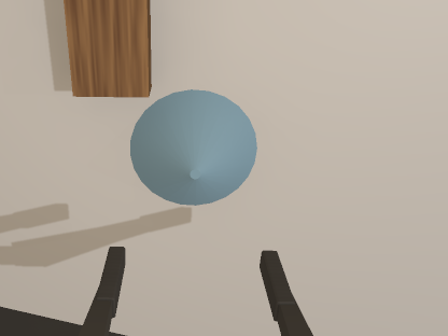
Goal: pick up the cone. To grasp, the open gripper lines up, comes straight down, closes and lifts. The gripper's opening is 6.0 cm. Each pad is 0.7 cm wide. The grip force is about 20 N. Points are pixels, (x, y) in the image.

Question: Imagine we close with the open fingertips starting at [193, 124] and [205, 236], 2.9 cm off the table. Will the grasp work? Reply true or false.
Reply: false
